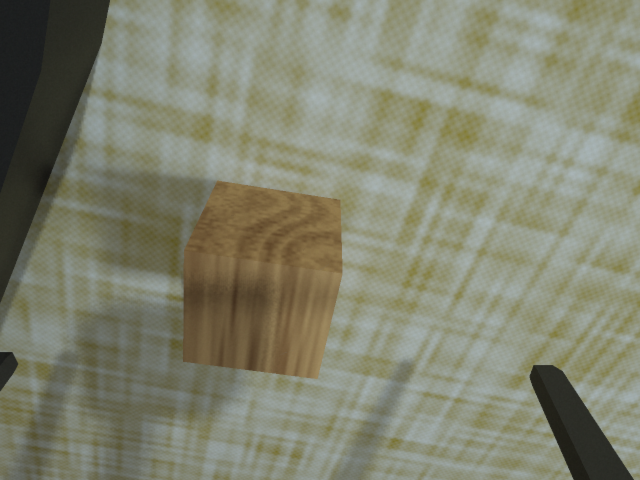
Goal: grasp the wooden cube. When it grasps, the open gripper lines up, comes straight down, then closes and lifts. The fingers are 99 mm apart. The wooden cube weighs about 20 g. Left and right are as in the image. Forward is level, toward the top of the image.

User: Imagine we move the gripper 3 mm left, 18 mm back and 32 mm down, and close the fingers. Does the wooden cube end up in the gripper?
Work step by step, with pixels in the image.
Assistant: Open fingertips: (95, 317) and (462, 326)
Their height above the table: 15 mm
Way in: clear.
The fingers overlap it by 17 mm from their tips.
They meet a corner or a slope.
That's too steep for friction to hold.
Answer: No

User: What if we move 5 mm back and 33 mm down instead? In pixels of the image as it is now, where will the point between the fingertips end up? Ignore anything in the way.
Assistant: (287, 281)

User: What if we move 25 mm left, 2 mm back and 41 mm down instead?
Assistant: (195, 250)
